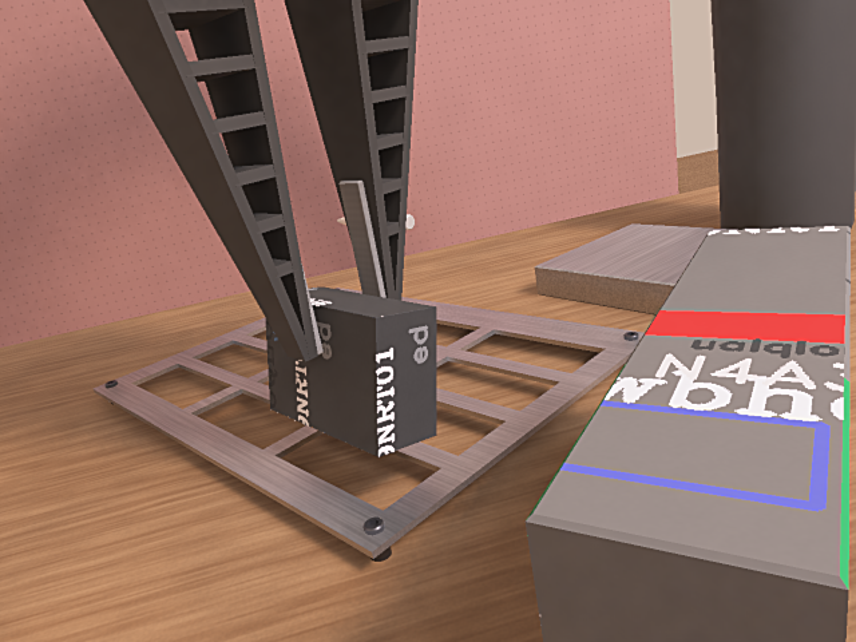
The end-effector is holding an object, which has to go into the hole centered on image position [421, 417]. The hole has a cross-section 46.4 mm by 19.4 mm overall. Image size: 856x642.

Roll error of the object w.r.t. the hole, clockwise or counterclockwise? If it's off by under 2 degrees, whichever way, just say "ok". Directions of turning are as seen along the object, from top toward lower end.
ok

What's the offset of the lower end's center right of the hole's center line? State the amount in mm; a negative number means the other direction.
-19

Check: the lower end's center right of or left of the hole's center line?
left

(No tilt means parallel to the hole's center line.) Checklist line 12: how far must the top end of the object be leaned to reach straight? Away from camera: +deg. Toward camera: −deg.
-7°

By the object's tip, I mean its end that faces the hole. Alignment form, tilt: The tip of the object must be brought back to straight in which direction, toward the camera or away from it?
The tip must be brought back 7° away from the camera.

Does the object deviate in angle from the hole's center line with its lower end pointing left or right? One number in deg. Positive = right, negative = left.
-11

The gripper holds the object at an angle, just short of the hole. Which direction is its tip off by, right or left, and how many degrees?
Left, 11 degrees

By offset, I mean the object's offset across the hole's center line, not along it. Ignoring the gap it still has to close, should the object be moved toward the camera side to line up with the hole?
No

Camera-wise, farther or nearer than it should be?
Nearer
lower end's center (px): (348, 421)
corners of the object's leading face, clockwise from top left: (270, 409), (326, 394), (436, 435), (378, 457)
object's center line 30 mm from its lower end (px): (345, 306)
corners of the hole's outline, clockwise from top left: (345, 414), (392, 387), (506, 421), (458, 456)
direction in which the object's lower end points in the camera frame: [0.00, 0.98, 0.20]
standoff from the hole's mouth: 11 mm
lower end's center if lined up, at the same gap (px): (414, 382)
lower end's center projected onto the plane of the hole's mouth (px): (358, 459)
